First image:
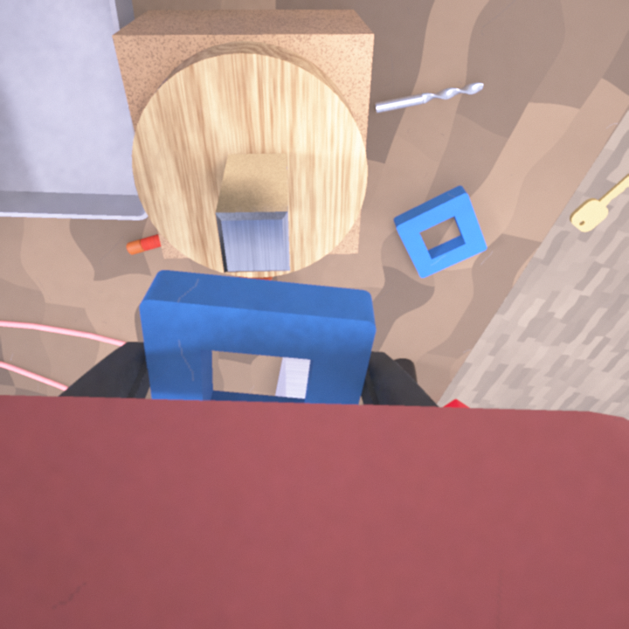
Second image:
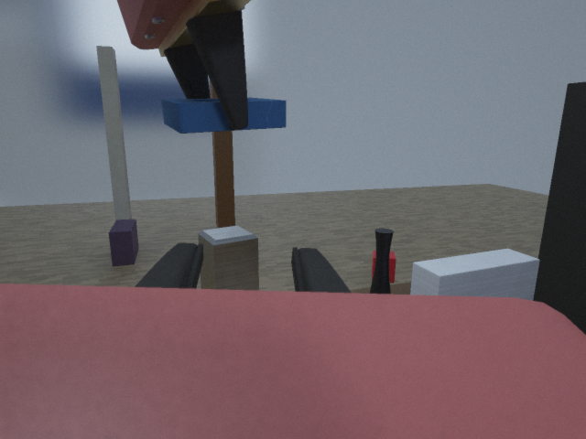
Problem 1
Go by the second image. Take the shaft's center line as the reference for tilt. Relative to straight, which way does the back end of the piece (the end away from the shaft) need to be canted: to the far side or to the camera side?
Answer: Far side

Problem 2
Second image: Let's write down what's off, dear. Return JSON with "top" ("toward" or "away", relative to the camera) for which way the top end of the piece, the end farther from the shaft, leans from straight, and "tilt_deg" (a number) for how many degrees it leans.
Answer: {"top": "toward", "tilt_deg": 5}

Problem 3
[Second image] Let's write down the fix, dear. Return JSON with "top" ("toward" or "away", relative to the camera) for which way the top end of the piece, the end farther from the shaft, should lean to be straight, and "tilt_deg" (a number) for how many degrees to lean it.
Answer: {"top": "away", "tilt_deg": 5}

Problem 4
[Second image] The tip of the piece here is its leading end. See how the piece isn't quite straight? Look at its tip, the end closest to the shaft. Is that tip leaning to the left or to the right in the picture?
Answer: Right

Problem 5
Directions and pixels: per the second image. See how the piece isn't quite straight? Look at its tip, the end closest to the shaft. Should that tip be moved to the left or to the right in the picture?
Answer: Left

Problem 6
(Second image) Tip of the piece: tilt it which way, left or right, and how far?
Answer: 2° to the left

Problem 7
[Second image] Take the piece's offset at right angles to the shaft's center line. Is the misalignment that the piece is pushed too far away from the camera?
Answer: Yes

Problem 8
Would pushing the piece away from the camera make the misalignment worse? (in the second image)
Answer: Yes
